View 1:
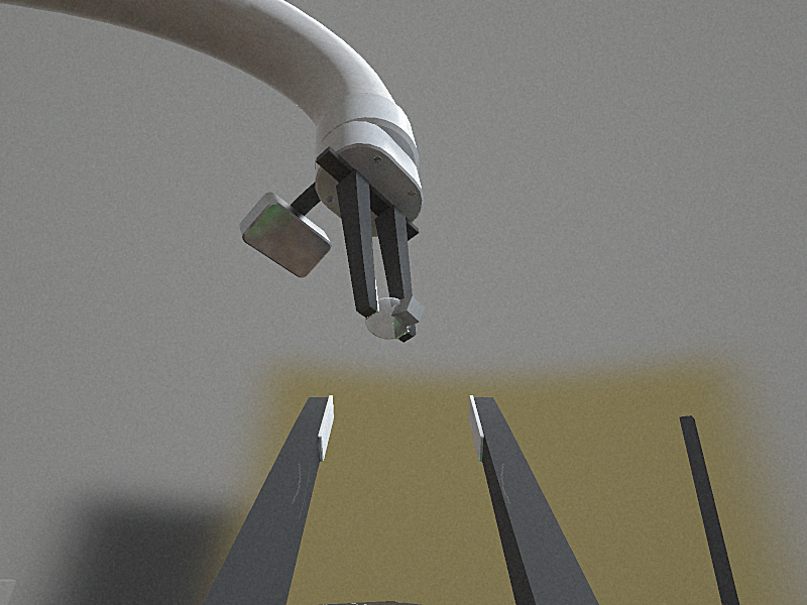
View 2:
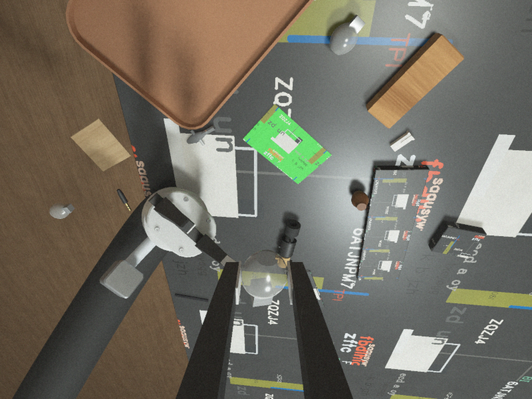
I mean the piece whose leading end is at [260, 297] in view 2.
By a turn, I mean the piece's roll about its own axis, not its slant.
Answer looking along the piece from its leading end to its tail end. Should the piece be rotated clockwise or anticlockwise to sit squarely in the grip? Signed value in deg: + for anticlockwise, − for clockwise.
+12.3
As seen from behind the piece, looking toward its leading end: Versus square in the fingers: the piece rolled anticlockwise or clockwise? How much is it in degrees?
12.3° anticlockwise
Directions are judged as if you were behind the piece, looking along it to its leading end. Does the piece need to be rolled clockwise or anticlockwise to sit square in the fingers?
Clockwise
